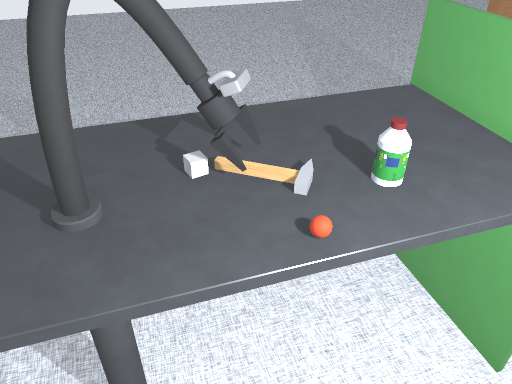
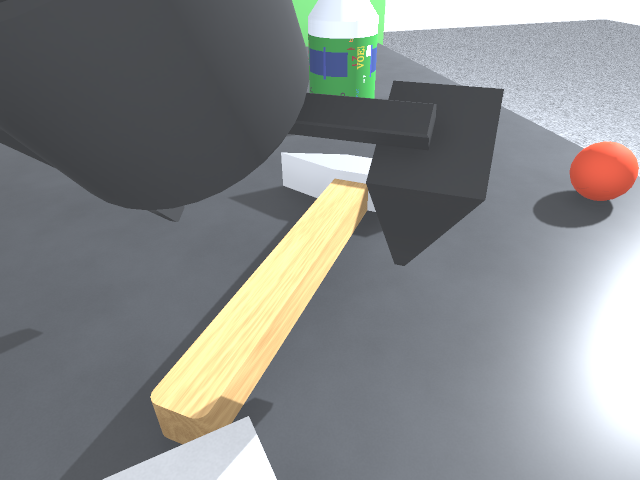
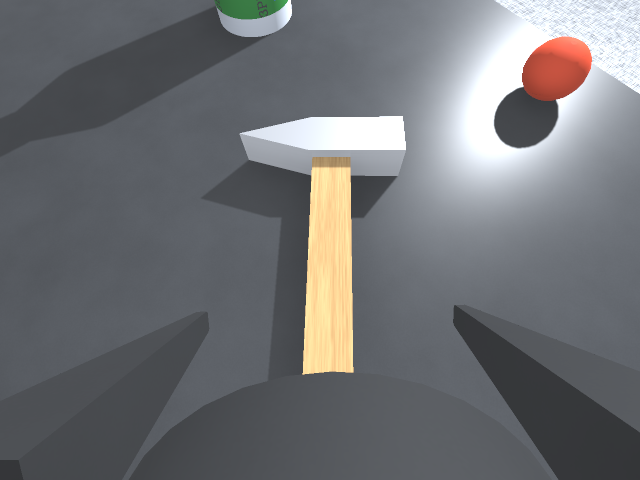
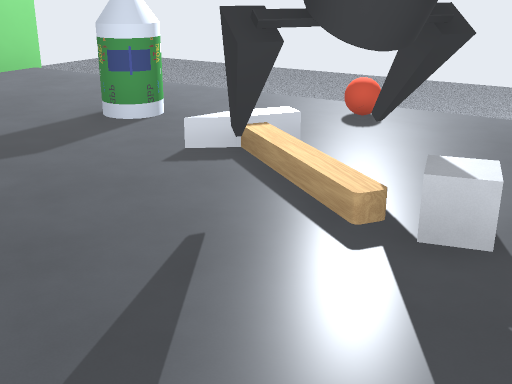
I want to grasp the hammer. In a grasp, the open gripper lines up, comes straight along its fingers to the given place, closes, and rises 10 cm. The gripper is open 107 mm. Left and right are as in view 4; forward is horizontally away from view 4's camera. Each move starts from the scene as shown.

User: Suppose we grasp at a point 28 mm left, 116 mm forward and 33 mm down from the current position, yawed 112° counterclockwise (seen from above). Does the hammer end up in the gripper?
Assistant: Yes.

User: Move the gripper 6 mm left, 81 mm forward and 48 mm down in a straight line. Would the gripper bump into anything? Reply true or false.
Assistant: true

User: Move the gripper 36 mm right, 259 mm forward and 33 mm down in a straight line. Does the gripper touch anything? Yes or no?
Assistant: Yes
